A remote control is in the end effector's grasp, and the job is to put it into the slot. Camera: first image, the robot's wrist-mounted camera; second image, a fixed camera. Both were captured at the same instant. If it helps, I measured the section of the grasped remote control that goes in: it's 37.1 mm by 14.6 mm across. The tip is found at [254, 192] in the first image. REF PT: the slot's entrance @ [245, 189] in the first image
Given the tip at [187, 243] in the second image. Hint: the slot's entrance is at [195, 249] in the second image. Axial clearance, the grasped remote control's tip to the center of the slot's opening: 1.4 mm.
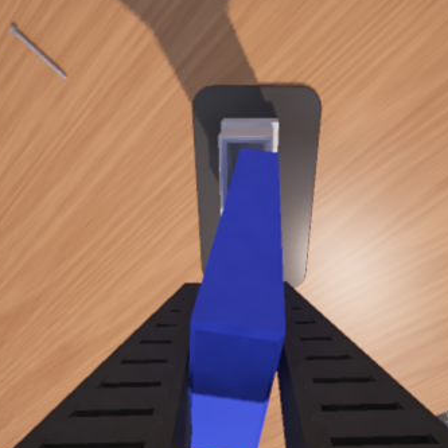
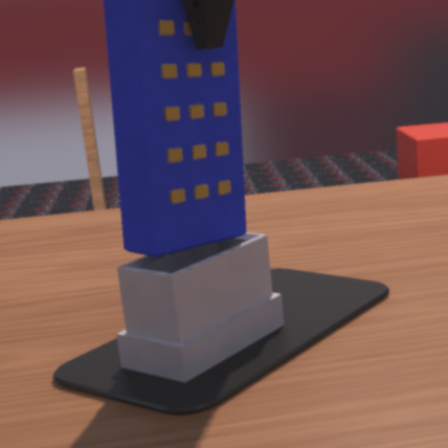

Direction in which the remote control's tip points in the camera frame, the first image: [0.10, -0.47, 0.88]
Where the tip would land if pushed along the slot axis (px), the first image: [254, 191]

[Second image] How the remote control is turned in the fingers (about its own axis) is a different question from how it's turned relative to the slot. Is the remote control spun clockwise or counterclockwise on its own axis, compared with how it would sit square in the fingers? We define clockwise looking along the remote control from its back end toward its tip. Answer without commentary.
Clockwise
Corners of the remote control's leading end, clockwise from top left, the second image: [128, 251], [215, 231], [242, 235], [156, 257]
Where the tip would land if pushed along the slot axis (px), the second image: [188, 247]
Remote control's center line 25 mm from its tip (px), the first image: [250, 223]
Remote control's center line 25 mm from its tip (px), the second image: [182, 163]

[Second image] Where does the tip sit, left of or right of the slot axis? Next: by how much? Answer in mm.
Left, 2.1 mm

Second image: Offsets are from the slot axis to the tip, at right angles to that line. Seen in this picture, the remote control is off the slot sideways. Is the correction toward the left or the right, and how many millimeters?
Toward the right, 2.1 mm
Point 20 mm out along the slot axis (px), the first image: [241, 208]

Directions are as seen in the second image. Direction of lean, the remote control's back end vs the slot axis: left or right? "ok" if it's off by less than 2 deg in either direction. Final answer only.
Right

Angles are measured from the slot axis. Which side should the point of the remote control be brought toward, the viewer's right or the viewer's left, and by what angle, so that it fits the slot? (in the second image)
The viewer's right, 2.9°

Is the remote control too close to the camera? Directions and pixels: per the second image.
No.

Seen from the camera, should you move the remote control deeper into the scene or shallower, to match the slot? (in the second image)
Shallower
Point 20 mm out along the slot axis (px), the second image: [188, 186]

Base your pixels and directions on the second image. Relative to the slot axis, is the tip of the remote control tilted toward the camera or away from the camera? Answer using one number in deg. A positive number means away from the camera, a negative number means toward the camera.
-3.0

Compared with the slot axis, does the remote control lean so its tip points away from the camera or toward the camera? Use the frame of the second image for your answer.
Toward
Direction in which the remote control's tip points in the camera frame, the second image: [0.01, 0.97, 0.23]

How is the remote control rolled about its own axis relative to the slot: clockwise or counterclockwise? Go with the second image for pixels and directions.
Clockwise
